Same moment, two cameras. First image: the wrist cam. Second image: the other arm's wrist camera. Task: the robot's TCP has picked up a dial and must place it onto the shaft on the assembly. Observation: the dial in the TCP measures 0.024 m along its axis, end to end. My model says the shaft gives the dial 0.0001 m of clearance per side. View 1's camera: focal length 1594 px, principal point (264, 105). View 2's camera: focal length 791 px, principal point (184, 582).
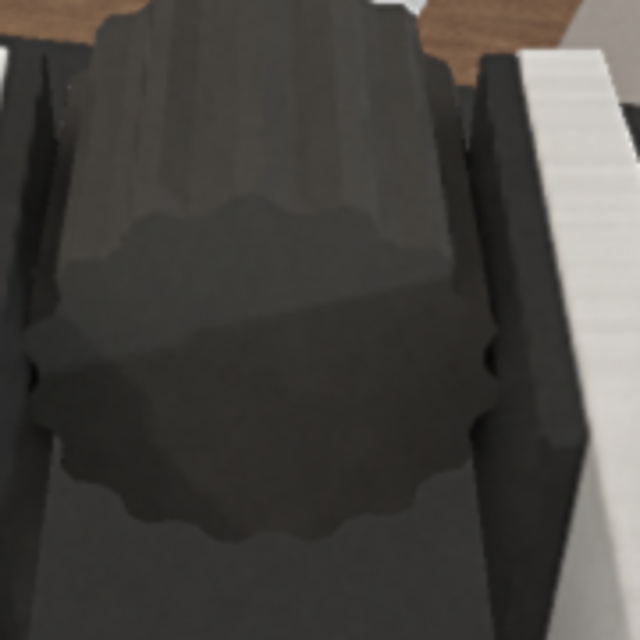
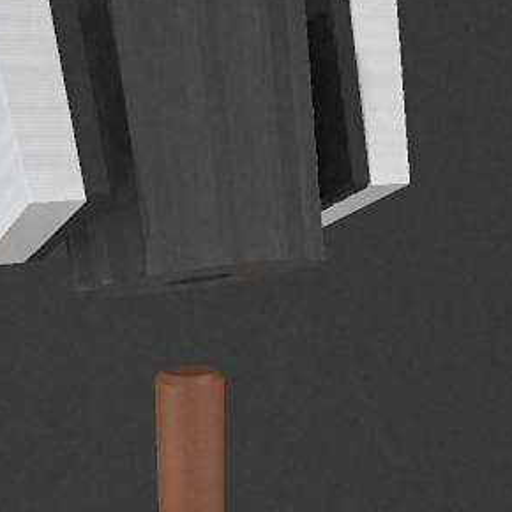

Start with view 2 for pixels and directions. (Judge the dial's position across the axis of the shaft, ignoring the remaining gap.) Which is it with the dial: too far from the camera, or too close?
Too far from the camera, 4.5 mm.

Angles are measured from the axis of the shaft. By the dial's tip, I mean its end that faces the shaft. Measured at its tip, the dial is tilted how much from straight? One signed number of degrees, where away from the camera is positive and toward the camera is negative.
-10°

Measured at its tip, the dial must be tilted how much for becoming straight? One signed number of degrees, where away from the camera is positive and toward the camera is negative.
+10°

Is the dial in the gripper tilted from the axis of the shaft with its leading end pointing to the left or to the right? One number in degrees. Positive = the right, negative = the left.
7

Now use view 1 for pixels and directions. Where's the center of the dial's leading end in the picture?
(262, 128)

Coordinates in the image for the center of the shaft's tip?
(309, 34)

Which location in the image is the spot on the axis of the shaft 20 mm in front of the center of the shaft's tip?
(310, 153)

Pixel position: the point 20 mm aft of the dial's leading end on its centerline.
(261, 338)

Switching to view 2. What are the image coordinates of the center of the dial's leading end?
(198, 279)

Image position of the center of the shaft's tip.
(189, 370)

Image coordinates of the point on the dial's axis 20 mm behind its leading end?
(172, 62)

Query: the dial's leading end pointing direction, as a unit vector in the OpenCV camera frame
[0.13, 0.95, 0.28]

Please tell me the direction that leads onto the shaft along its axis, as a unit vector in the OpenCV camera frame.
[0.01, 0.89, 0.45]

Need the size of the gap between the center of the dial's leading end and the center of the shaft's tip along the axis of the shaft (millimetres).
8.5 mm

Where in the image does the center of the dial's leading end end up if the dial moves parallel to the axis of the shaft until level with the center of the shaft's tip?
(198, 362)

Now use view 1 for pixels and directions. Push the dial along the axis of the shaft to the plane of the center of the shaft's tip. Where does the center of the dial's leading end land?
(265, 80)
